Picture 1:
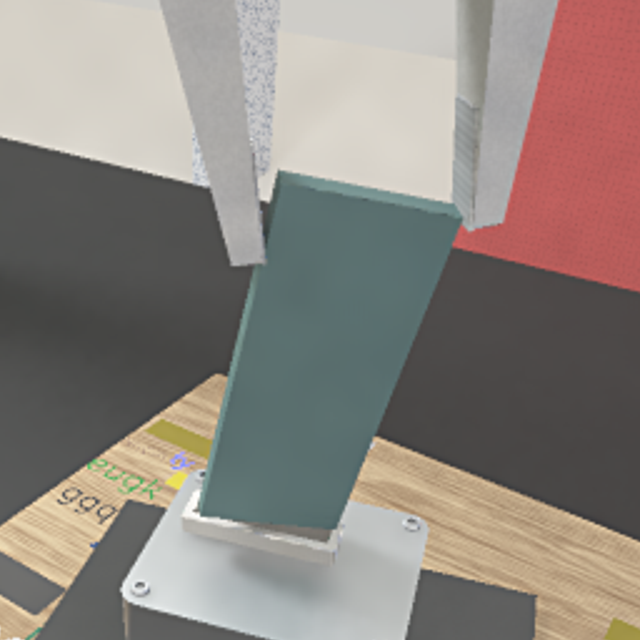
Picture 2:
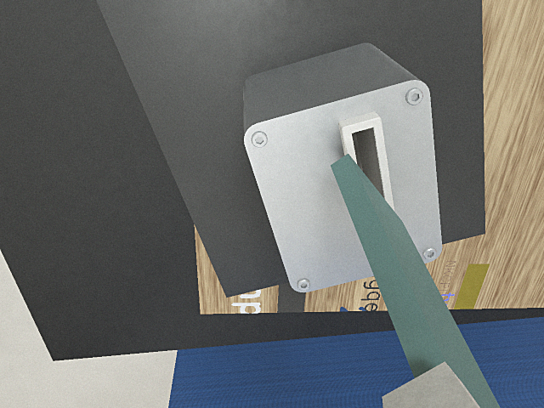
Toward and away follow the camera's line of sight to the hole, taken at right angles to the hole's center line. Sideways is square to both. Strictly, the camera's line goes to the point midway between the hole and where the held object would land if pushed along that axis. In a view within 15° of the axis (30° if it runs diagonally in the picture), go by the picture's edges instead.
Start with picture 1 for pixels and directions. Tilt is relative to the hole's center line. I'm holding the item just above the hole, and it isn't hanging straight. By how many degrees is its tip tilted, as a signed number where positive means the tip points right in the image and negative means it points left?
-10°

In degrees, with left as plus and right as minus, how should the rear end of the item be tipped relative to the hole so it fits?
+10°

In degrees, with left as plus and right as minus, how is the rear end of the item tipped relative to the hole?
-10°

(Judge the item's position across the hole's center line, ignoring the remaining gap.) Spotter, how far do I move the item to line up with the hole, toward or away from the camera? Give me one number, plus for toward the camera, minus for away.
-3 mm

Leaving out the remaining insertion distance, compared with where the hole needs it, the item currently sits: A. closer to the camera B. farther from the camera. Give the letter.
A

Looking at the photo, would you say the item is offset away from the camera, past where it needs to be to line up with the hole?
No

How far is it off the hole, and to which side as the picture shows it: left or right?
1 mm to the right

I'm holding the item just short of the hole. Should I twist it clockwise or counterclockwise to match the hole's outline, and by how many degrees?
Clockwise, 23 degrees.
